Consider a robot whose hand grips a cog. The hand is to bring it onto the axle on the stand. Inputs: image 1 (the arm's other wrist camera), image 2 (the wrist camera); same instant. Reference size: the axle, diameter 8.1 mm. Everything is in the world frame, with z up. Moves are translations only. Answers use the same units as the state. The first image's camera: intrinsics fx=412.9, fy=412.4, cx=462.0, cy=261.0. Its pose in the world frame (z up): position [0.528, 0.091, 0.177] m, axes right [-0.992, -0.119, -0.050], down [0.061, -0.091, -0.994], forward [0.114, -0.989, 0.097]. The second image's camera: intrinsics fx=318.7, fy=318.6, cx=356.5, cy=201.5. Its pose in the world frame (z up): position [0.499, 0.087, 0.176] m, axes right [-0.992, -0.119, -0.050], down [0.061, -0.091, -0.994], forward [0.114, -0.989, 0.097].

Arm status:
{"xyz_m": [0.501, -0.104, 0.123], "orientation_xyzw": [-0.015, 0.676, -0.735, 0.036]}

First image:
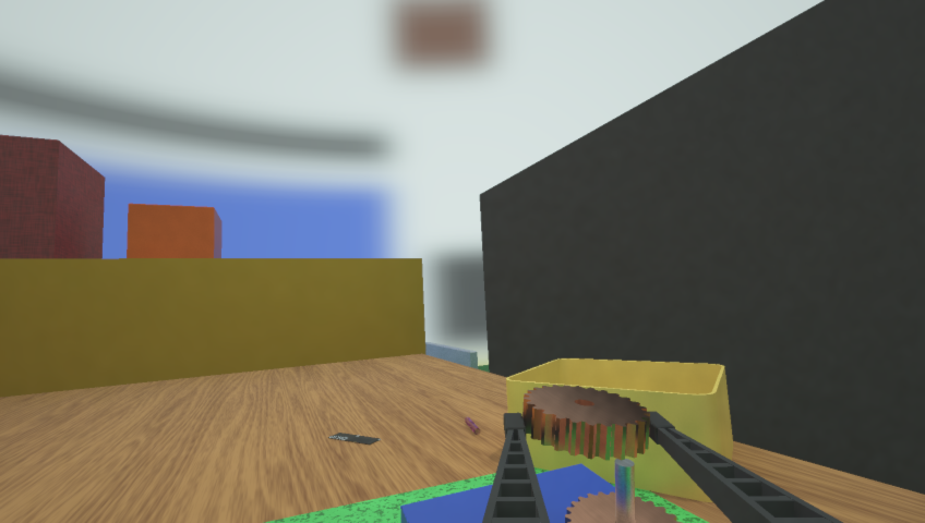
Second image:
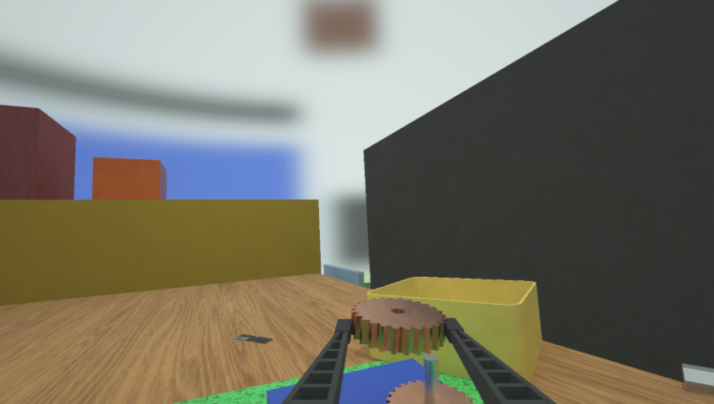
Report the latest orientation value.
[-0.015, 0.676, -0.735, 0.036]
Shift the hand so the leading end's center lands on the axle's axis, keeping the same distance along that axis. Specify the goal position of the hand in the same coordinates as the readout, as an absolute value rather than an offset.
[0.482, -0.112, 0.123]
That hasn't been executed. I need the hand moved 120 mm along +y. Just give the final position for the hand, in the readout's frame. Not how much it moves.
[0.501, 0.016, 0.123]
